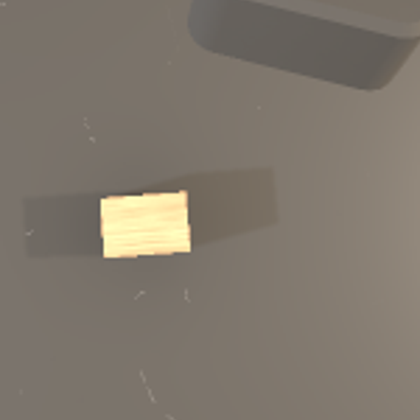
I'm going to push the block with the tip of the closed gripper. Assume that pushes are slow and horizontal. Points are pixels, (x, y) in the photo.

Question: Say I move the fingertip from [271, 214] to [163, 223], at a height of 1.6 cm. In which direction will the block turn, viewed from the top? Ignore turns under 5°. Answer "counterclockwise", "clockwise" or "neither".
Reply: neither
